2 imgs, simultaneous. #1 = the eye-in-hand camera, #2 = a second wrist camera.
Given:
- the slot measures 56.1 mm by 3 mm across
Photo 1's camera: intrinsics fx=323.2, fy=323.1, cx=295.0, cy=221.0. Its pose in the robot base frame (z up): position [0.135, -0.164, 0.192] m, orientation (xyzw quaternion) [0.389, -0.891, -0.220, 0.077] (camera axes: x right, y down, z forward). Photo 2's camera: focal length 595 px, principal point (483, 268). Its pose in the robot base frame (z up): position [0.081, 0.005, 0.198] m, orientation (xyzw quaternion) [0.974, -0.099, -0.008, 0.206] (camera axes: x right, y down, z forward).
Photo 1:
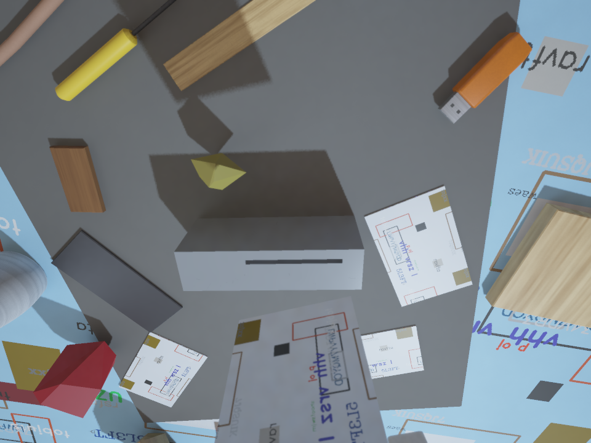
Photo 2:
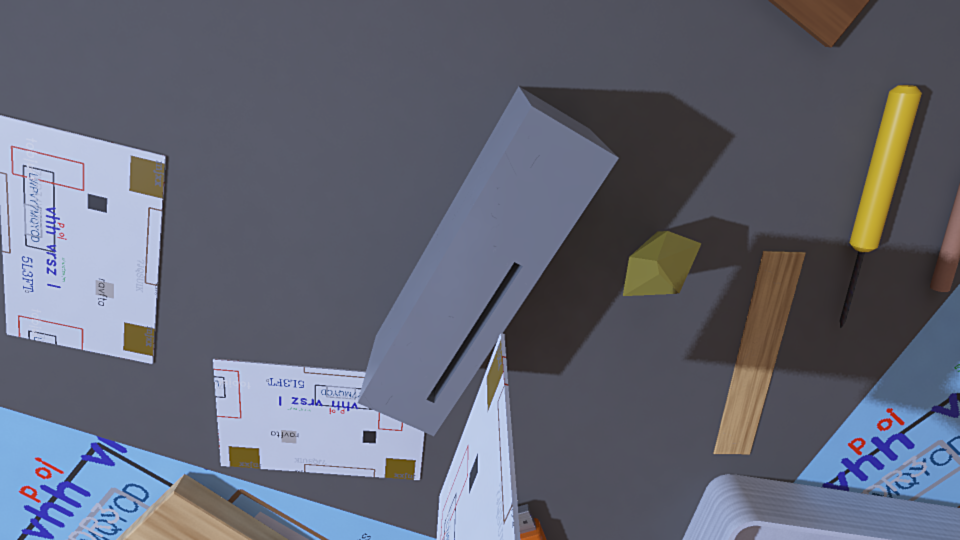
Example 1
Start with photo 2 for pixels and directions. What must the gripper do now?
Tilt the held card's back end 3° towards the camera, pivoting on its tip. Twist it 13° clockwise, as seen from its back end. Shift the held card 0.10 cm right and 0.16 cm towards the camera. Then slide it straight in.
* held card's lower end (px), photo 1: (294, 308)
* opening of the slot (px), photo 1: (293, 261)
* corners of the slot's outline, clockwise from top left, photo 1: (245, 260), (342, 258), (342, 263), (245, 264)
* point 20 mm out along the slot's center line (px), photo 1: (292, 283)
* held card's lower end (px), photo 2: (469, 420)
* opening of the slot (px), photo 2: (472, 336)
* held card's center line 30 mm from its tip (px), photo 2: (468, 517)
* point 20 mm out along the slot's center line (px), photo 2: (472, 372)
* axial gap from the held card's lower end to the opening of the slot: 3.91 cm
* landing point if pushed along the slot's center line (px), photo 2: (469, 340)
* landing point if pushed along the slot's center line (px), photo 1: (296, 261)
